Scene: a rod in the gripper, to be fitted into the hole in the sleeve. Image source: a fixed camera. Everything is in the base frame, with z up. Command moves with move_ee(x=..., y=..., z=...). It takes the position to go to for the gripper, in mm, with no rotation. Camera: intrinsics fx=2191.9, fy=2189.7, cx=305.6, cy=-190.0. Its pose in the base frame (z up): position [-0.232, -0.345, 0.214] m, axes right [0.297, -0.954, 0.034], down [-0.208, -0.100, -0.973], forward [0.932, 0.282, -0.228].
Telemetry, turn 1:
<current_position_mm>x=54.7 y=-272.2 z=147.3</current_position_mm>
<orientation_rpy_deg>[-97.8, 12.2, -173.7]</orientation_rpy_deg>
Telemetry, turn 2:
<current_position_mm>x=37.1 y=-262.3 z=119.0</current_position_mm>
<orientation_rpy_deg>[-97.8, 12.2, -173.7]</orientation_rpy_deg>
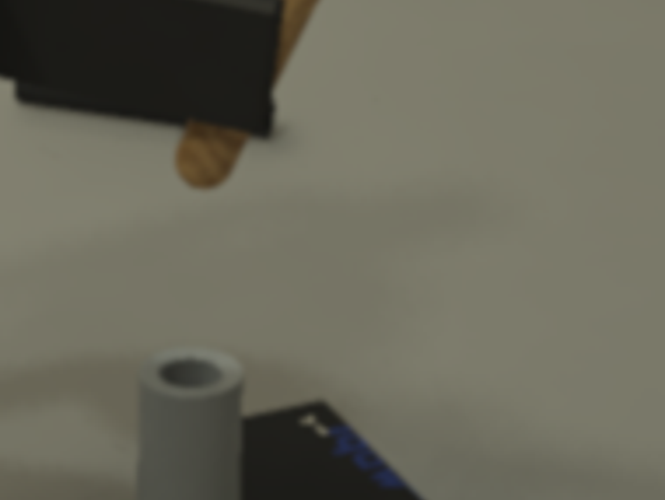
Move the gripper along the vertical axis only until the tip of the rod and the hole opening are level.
move_ee(x=37.1, y=-262.3, z=91.6)
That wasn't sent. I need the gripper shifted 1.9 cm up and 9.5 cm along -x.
move_ee(x=-57.9, y=-262.3, z=138.0)
